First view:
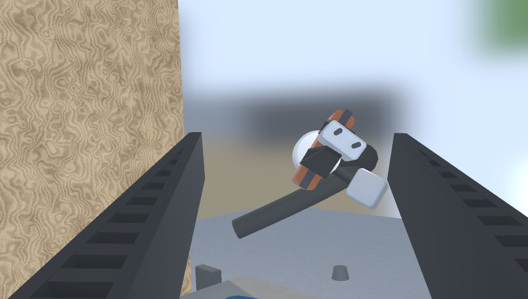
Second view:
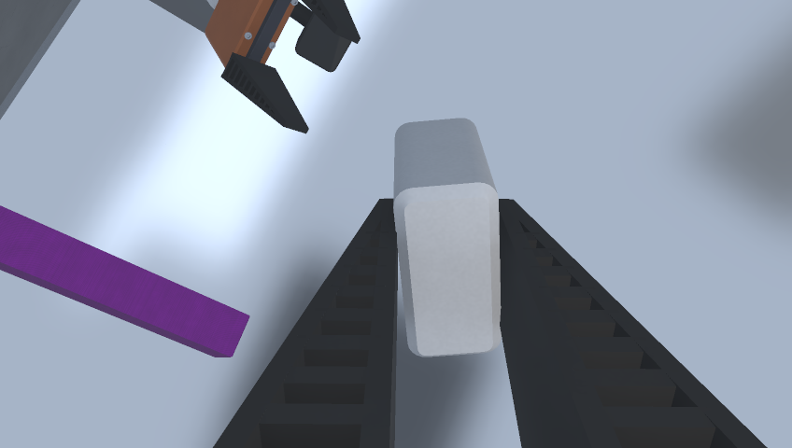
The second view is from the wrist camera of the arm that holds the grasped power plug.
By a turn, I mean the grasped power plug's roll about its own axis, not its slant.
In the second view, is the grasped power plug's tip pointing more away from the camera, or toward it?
Away
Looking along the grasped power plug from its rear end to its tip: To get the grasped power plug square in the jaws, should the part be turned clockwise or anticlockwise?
Clockwise
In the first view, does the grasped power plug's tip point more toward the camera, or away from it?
Toward
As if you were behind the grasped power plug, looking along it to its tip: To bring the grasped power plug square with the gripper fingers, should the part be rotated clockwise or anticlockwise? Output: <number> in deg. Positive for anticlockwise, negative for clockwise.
-5
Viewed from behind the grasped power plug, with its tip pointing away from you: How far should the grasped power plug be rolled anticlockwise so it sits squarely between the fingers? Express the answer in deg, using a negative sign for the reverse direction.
-5
